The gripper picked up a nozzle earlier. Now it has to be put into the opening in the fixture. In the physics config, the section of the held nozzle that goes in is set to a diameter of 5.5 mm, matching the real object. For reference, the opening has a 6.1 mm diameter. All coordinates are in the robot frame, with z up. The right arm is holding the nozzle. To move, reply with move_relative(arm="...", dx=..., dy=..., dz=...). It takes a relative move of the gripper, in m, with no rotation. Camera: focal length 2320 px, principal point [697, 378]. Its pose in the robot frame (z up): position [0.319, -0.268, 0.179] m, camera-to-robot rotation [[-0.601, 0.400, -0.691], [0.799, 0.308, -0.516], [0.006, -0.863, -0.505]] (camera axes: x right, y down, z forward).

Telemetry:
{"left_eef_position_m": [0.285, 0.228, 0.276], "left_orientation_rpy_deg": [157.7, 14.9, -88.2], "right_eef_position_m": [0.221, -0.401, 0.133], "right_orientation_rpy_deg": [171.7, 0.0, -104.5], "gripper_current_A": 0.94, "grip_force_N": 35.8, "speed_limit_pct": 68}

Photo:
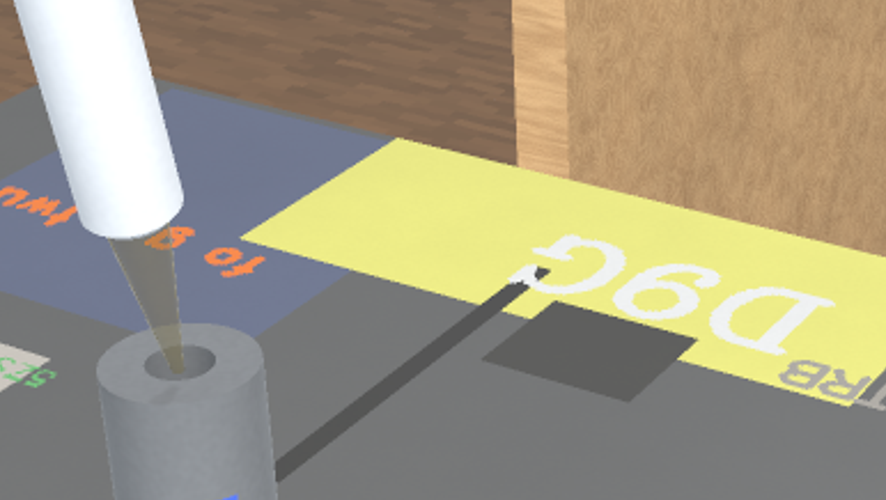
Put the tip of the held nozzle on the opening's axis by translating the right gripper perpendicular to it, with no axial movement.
move_relative(arm="right", dx=-0.002, dy=-0.003, dz=0.000)
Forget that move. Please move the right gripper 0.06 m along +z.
move_relative(arm="right", dx=0.000, dy=0.000, dz=0.060)
